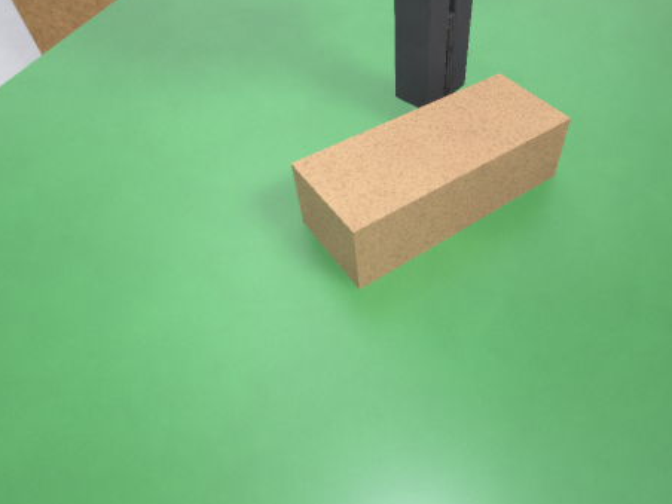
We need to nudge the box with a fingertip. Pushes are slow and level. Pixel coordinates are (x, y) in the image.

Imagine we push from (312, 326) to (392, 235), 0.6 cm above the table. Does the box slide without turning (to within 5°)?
Yes
